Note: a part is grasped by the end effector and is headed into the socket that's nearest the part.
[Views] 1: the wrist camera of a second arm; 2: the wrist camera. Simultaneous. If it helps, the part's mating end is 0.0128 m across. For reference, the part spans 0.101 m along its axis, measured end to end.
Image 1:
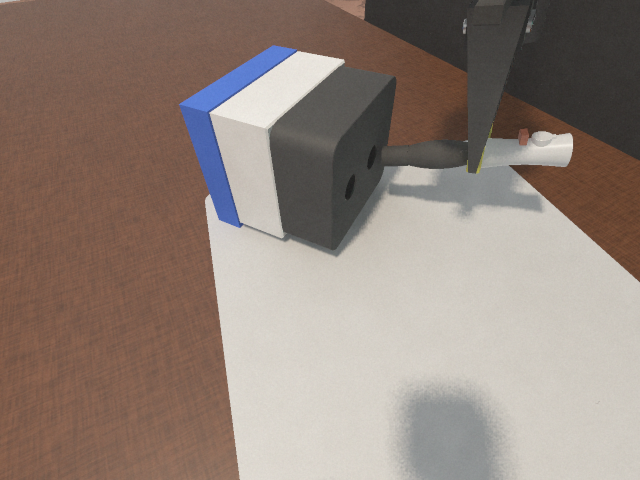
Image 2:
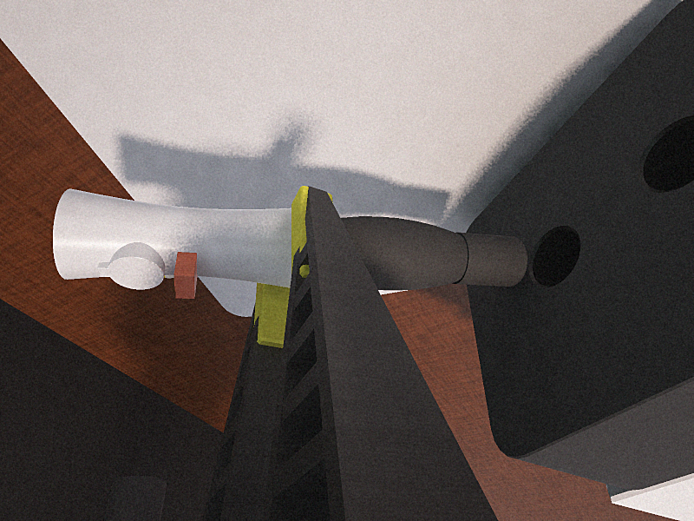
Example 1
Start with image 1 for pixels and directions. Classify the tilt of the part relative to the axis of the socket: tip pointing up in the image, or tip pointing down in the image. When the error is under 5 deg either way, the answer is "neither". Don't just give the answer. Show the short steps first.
Tip at (382, 156)
50 mm back along its center line: (466, 153)
If it were straight, that would be at (461, 177)
The difference has a component of 25.2 px up in the image
At about 1.77 px/mm, that's 25.2 / 1.77 = 14.2 mm
Its rear end leans asin(14.2 / 50) = 16° that way, so its tip points down in the image
=> Down

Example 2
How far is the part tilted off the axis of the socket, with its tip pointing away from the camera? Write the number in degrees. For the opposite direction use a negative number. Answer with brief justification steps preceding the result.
If it were straight, the part would be seen about 77° from end-on
It's seen about 82° from end-on
Its rear end leans 82 - 77 = 5° away from the camera, so its tip points toward the camera
=> -5

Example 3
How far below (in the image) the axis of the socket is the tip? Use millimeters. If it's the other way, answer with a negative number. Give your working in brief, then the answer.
Tip at (382, 156), socket at (372, 157)
Gap along the axis ≈ 4.3 mm
Pushed straight in, it lands at (376, 154)
Its miss has a component of 3.5 px up in the image
Scale that way ≈ 1.64 px/mm
Offset = 3.5 / 1.64 = 2.1 mm
=> -2.1

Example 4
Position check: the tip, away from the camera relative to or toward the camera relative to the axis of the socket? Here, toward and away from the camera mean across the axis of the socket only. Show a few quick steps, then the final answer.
Image 1: tip at (382, 156), socket at (372, 157)
Image 2: tip at (512, 261), socket at (553, 256)
Let g be the gap along the axis, d the offset away from image 1's camera, and s the offset downward in image 1
s ≈ -2.2 mm
In image 1 it looks 6.4 mm out along the axis: 0.97 g + 0.26 d = 6.4
In image 2 it looks 5.3 mm across the axis (down is positive): 0.38 d - 0.93 s = 5.3
Solving: g = 4.3 mm, d = 8.6 mm
=> Away
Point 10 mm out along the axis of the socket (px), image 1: (387, 161)
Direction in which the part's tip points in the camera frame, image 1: [-0.95, -0.05, 0.31]
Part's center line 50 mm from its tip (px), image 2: (320, 249)
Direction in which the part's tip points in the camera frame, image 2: [0.97, 0.05, 0.25]
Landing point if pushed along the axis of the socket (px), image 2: (525, 267)
